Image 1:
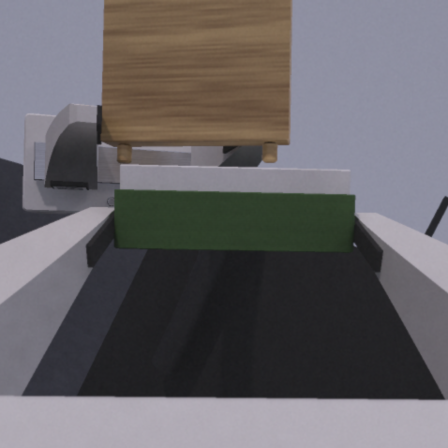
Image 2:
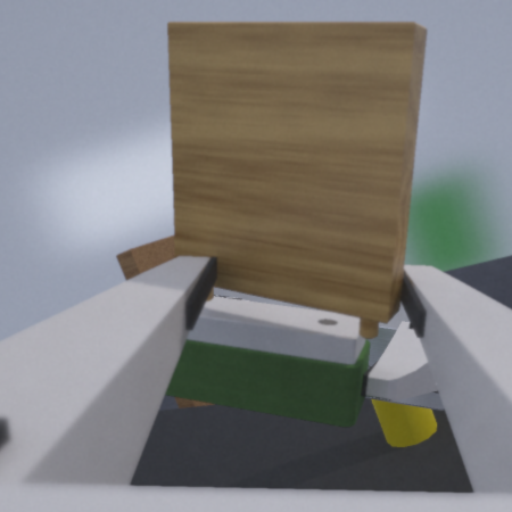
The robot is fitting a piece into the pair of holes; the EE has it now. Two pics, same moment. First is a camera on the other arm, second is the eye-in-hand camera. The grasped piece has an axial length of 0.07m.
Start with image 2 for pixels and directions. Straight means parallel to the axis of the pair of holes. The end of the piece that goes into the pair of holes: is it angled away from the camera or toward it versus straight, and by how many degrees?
Away from the camera, 5°

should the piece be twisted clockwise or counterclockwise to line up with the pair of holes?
counterclockwise

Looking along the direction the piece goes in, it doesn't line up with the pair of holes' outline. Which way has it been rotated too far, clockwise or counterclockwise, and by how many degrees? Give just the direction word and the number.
clockwise 10

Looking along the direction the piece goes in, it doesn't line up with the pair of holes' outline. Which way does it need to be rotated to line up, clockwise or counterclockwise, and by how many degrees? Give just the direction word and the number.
counterclockwise 10

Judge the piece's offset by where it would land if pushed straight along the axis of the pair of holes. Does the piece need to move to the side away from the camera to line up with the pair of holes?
Yes

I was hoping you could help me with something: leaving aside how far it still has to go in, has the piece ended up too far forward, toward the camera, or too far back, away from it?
forward

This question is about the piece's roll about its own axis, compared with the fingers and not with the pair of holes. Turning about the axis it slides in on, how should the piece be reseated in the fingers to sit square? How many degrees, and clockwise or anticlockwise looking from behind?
26 degrees anticlockwise

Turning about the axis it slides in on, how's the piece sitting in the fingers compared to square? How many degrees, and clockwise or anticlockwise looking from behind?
26 degrees clockwise

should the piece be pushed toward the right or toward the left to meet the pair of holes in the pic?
toward the left

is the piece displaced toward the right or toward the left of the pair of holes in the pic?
toward the right
